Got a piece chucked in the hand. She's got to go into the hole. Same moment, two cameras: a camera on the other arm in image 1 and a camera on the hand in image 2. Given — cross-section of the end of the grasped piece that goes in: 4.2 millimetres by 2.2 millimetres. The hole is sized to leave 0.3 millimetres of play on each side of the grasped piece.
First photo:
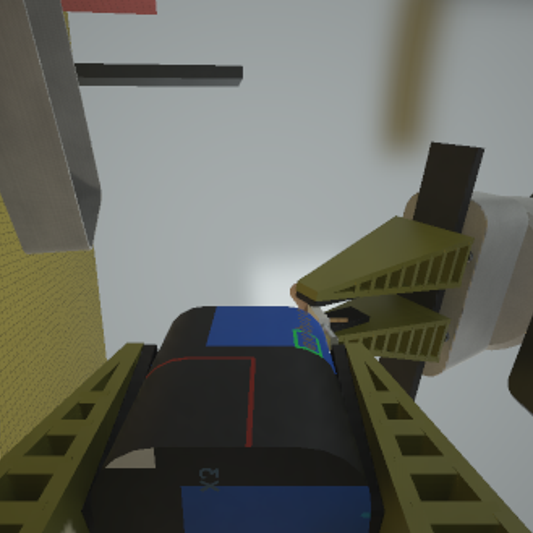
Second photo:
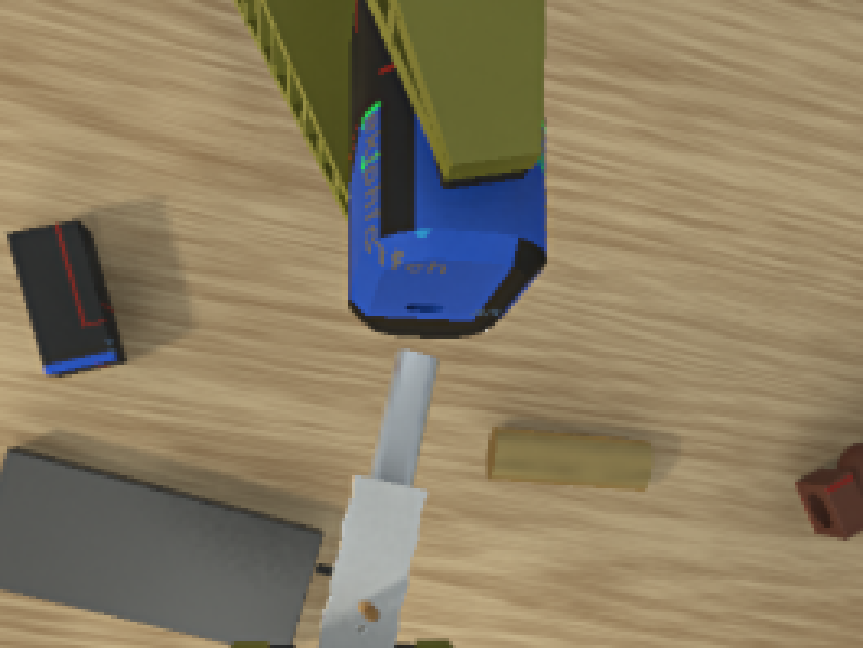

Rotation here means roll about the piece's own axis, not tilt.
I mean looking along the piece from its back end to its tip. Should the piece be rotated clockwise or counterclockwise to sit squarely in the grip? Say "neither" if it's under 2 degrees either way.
counterclockwise
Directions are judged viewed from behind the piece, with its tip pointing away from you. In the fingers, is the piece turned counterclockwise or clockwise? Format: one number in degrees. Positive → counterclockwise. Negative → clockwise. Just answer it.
-6
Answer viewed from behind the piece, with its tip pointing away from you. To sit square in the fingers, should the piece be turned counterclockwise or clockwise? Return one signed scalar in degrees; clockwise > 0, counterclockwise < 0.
-6
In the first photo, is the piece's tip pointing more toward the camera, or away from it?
toward
